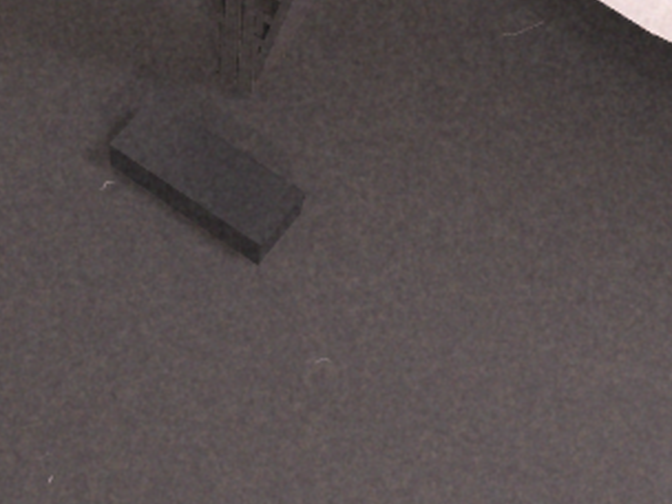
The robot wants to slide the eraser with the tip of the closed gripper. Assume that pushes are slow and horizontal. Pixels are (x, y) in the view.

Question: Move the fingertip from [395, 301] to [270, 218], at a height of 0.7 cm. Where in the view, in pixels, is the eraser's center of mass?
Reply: [205, 178]

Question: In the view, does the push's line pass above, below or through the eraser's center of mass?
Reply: Through it

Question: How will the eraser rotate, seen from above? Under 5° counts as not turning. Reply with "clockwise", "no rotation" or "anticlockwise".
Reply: no rotation
